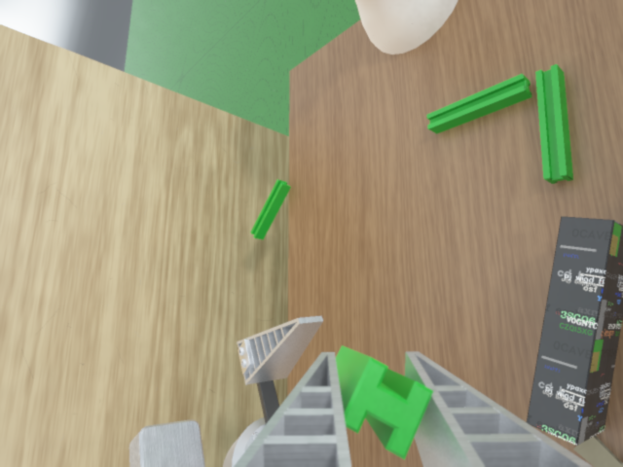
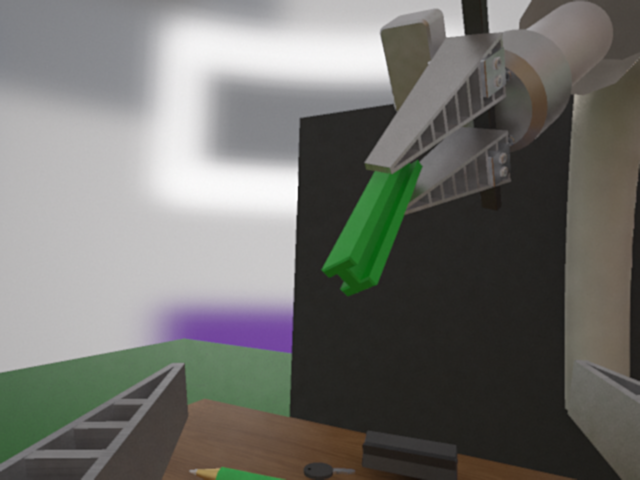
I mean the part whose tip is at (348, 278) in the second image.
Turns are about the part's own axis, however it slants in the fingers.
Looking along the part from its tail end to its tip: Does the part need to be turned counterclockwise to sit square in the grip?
yes
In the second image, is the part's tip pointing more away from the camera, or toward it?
toward
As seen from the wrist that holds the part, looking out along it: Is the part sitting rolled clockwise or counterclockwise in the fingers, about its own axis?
clockwise
